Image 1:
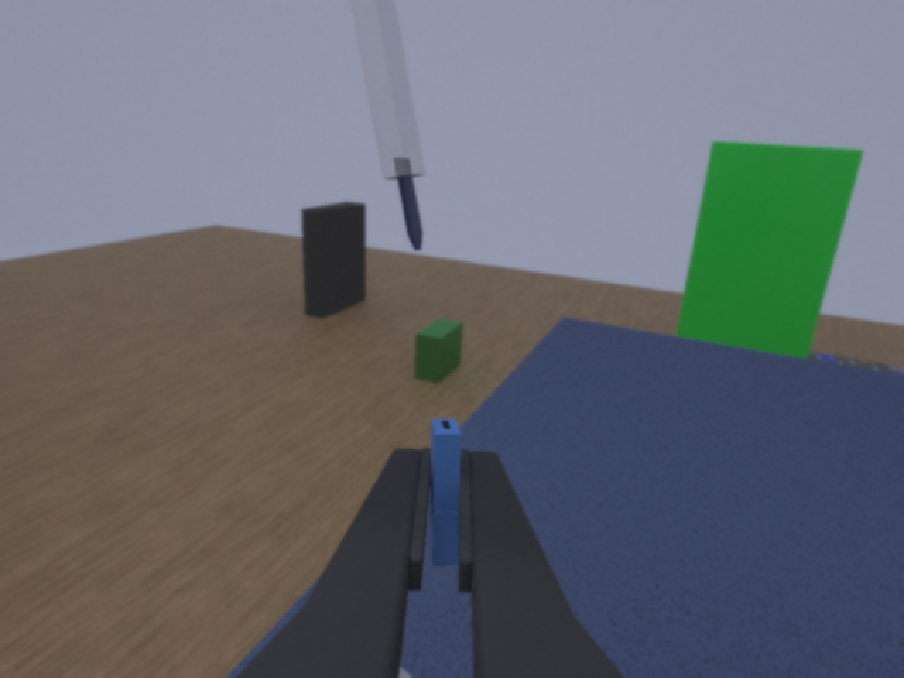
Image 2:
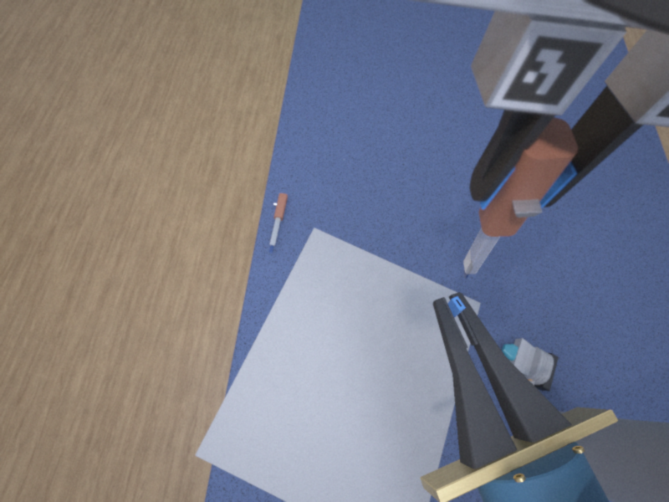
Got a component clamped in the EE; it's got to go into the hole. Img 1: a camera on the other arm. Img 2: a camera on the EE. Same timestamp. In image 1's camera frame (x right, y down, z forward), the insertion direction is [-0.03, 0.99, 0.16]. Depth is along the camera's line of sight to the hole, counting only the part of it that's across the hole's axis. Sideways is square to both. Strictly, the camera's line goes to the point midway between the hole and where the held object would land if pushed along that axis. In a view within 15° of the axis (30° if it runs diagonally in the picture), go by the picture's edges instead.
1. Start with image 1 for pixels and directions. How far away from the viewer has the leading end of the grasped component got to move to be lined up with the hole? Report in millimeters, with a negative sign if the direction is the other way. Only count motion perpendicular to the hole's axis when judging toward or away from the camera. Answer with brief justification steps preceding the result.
Image 1: tip at (418, 250), hole at (445, 424)
Image 2: tip at (464, 275), hole at (458, 303)
Let g be the gap along the axis, d the offset away from image 1's camera, and s the offset to the right in image 1
s ≈ -5.3 mm
In image 1 it looks 29.4 mm out along the axis: 0.95 g + 0.3 d + 0.01 s = 29.4
In image 2 it looks -7.4 mm across the axis (down is positive): -0.94 d + 0.34 s = -7.4
Solving: g = 29.1 mm, d = 6.0 mm
Final answer: -6.0
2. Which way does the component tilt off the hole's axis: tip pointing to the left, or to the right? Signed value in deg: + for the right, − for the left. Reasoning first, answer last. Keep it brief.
Tip at (418, 250)
30 mm back along its center line: (384, 66)
If it were straight, that would be at (421, 64)
The difference has a component of 36.4 px to the left
At about 6.18 px/mm, that's 36.4 / 6.18 = 5.9 mm
Its tail end leans asin(5.9 / 30) = 11° that way, so its tip points to the right
Final answer: 11
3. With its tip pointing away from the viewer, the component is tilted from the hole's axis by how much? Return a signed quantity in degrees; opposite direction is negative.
1
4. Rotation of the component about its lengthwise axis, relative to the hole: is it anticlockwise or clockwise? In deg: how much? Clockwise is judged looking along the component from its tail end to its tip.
Clockwise, 28 deg
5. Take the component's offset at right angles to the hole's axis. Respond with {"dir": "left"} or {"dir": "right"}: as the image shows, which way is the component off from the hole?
{"dir": "left"}
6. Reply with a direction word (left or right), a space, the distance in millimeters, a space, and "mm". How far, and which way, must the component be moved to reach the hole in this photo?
right 5.3 mm
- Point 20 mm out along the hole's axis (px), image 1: (448, 307)
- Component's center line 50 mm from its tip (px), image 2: (492, 228)
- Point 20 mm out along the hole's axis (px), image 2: (472, 289)
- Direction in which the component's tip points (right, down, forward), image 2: [0.16, 0.43, 0.89]
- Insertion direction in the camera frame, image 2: [-0.02, 0.51, 0.86]
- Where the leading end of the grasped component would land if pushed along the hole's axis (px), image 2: (445, 297)
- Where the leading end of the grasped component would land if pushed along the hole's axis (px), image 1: (415, 414)
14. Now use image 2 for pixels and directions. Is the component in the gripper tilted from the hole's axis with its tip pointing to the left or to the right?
Right
